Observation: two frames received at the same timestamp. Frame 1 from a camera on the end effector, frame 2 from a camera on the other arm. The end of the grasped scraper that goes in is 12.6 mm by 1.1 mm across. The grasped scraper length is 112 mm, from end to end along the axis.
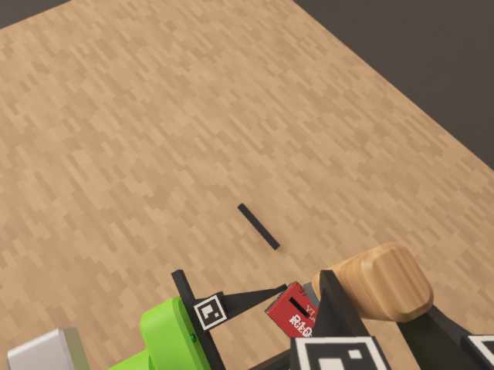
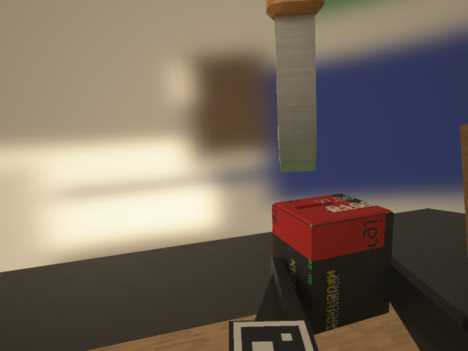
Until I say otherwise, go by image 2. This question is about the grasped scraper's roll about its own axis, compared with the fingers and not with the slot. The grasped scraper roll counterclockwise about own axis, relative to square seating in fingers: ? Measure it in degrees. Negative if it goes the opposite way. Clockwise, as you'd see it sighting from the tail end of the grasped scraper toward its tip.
24
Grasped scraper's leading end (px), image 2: (298, 171)
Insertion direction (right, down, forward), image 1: [0.01, 0.32, 0.95]

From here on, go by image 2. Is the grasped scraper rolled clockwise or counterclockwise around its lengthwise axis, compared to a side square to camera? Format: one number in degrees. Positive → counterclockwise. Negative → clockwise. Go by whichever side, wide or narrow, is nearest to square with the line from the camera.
10
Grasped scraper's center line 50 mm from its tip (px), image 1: (331, 291)
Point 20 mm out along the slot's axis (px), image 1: (305, 308)

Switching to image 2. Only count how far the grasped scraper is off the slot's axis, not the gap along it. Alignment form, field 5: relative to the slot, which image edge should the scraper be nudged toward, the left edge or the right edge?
Right edge

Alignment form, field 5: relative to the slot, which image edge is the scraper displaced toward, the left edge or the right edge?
Left edge
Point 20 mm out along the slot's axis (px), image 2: (315, 143)

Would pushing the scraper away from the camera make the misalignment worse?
Yes

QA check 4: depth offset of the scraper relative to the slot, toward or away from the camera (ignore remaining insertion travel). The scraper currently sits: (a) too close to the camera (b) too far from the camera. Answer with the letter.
b
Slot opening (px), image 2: (315, 204)
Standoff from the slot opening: 10.3 mm
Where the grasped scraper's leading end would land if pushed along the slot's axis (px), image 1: (305, 295)
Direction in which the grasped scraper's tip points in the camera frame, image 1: [-0.02, 0.34, 0.94]

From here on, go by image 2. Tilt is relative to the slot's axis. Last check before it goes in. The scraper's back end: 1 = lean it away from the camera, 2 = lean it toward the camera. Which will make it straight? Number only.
2

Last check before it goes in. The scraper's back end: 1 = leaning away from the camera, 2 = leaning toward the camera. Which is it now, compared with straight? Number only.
1
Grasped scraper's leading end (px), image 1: (307, 295)
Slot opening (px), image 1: (299, 307)

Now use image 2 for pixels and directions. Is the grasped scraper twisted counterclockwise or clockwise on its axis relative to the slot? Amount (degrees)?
Clockwise, 20 degrees

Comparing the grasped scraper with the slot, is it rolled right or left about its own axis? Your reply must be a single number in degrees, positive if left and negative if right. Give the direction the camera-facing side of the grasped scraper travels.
20
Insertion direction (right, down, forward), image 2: [0.04, 0.98, 0.18]
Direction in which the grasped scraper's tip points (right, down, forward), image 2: [0.05, 0.99, 0.15]
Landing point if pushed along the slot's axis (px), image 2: (298, 200)

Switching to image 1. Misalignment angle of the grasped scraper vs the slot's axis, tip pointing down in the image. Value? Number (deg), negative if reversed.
1
